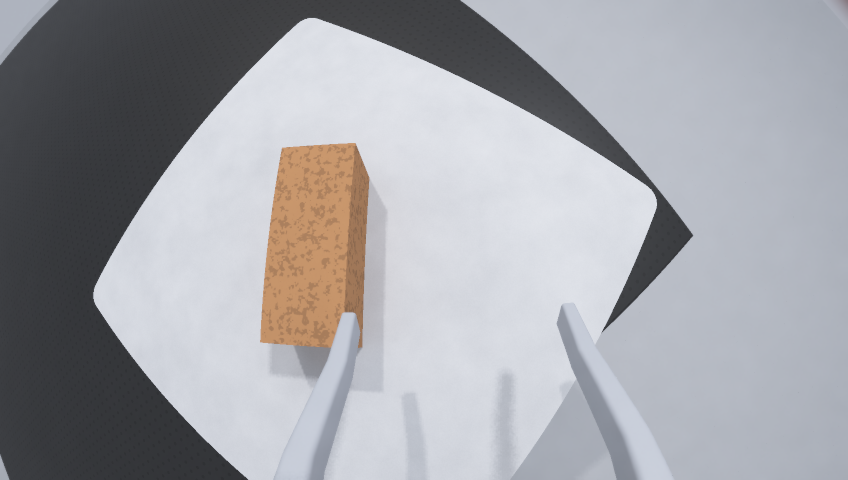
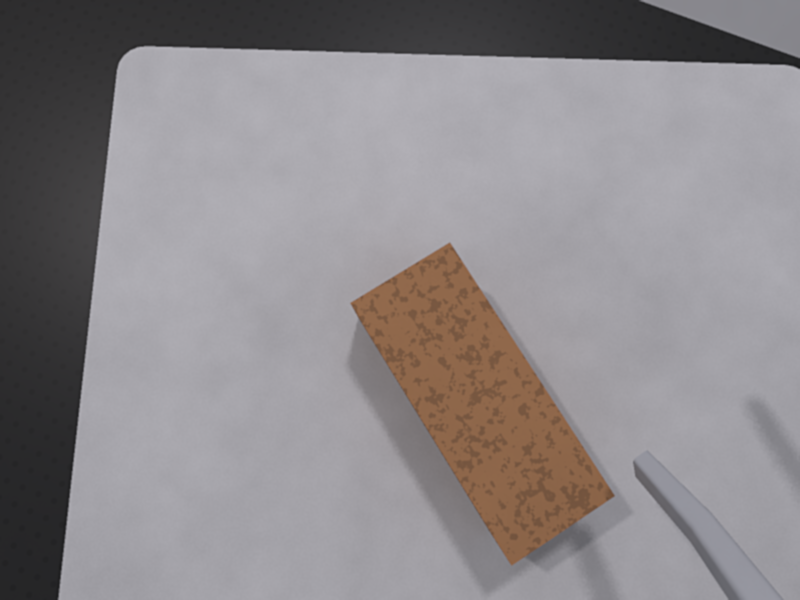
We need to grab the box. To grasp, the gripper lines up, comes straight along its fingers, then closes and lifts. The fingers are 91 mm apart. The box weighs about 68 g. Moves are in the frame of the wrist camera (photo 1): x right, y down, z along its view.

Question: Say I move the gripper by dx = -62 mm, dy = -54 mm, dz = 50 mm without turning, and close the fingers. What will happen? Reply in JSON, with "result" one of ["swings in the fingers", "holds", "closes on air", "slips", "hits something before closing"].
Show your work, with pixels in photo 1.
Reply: Open fingertips: (273, 212) and (423, 204)
Their height above the table: 40 mm
Way in: clear.
The fingers overlap it by 23 mm from their tips.
Width at the pads: 48 mm
Once gripped, the pads press on it head-on.
Weight: about 68 g
Center of mass: (319, 249)
The pads can hold that.
Answer: {"result": "holds"}
